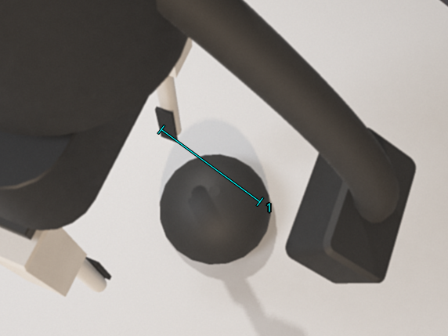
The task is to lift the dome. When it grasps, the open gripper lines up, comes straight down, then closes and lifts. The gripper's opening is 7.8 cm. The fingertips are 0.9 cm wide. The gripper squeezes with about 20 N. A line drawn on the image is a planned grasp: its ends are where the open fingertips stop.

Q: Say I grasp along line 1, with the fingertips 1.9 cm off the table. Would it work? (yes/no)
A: no
